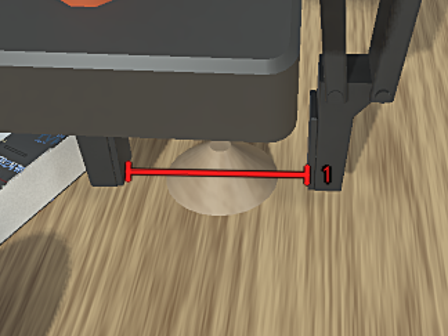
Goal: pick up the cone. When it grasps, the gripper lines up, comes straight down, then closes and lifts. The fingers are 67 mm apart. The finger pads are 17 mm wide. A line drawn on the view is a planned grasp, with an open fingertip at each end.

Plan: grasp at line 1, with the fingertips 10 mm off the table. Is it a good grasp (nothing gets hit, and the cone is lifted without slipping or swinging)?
No.
